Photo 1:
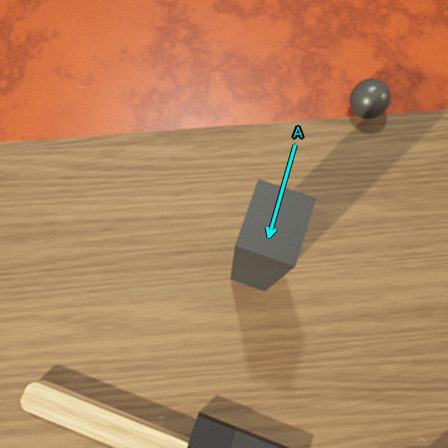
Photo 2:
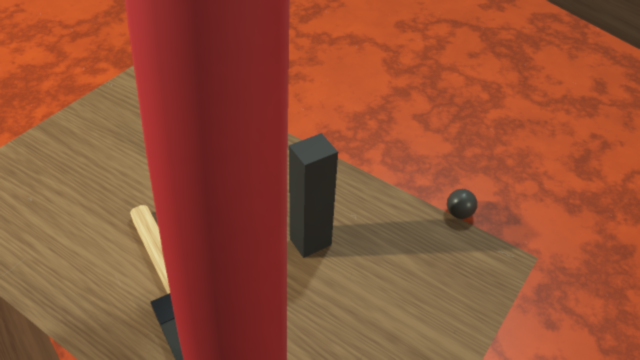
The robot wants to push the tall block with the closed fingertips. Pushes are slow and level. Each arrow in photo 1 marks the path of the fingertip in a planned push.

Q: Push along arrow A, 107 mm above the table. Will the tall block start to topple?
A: Yes.

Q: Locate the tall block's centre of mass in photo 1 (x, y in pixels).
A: (262, 248)
